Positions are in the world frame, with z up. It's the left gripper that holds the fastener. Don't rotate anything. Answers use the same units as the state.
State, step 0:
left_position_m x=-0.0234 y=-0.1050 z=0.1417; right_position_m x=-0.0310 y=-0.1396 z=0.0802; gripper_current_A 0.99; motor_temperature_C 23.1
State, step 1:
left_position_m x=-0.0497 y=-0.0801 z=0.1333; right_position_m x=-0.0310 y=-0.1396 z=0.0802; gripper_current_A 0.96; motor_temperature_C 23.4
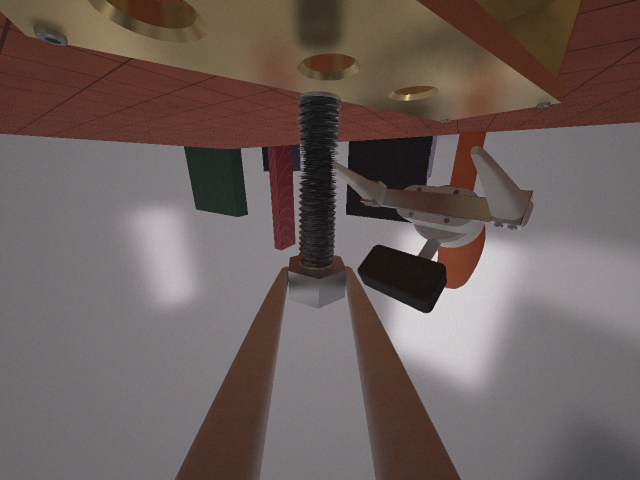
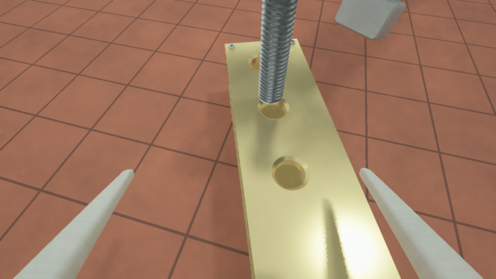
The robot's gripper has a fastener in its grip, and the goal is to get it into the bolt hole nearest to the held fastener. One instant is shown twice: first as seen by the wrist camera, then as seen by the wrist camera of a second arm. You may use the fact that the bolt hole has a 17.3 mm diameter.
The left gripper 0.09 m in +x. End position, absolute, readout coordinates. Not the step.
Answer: x=0.0403 y=-0.0801 z=0.1333
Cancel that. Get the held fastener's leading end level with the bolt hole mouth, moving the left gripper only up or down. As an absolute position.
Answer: x=-0.0497 y=-0.0801 z=0.1250
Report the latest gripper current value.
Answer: 0.96 A
